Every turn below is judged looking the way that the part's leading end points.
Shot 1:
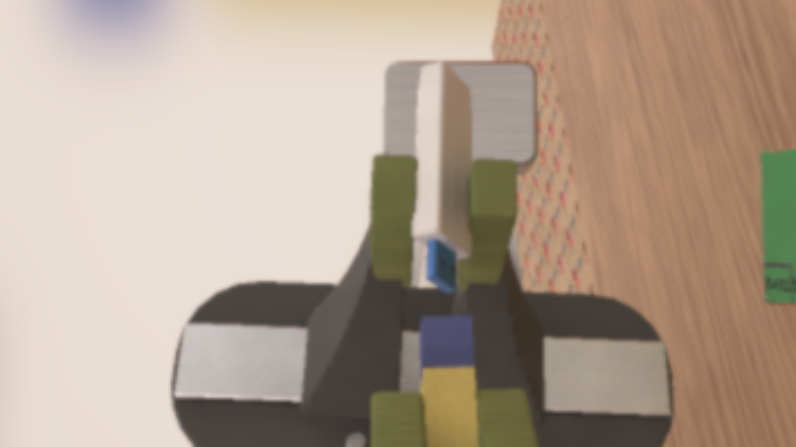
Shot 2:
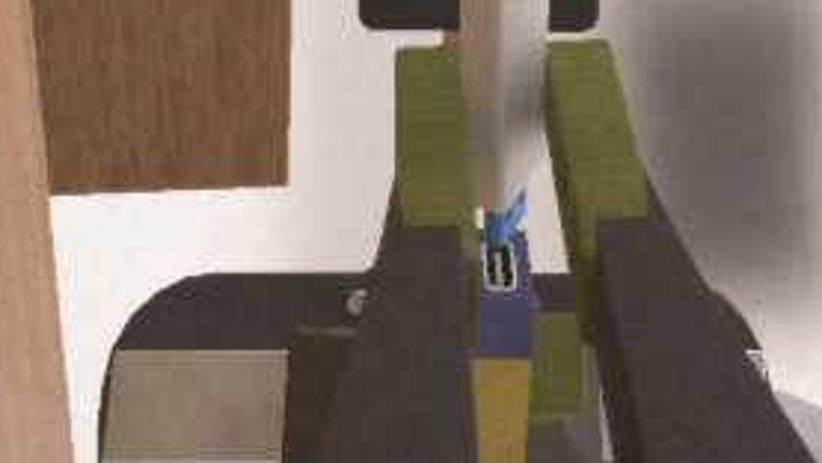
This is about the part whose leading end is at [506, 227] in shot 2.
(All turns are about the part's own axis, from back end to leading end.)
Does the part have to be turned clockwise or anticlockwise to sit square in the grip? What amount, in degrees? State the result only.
anticlockwise, 30°
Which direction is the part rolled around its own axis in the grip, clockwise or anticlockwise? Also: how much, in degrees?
clockwise, 30°
